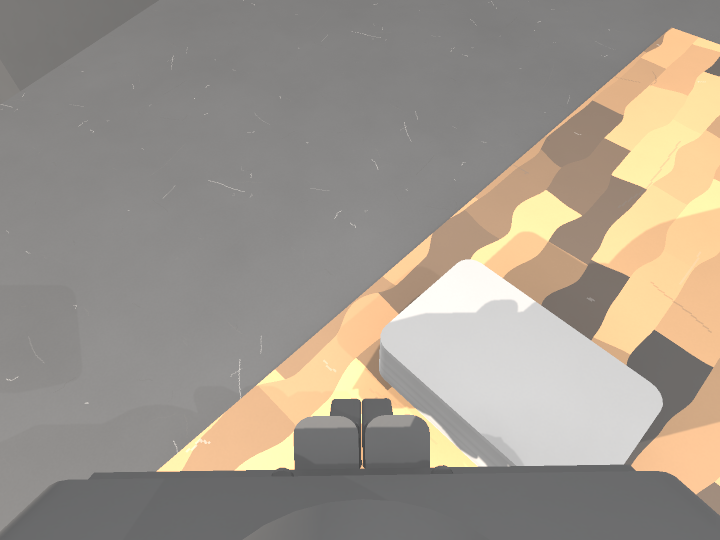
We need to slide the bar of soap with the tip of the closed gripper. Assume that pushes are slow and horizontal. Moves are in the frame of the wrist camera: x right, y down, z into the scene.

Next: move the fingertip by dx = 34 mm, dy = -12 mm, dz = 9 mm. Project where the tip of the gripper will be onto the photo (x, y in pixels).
[462, 373]

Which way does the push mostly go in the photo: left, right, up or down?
right

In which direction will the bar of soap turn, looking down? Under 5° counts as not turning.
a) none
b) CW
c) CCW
b

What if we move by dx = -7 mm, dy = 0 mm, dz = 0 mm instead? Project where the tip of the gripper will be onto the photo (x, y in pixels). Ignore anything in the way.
[338, 417]

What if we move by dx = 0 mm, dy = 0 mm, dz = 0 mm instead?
[361, 418]

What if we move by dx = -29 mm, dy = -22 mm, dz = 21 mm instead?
[278, 338]
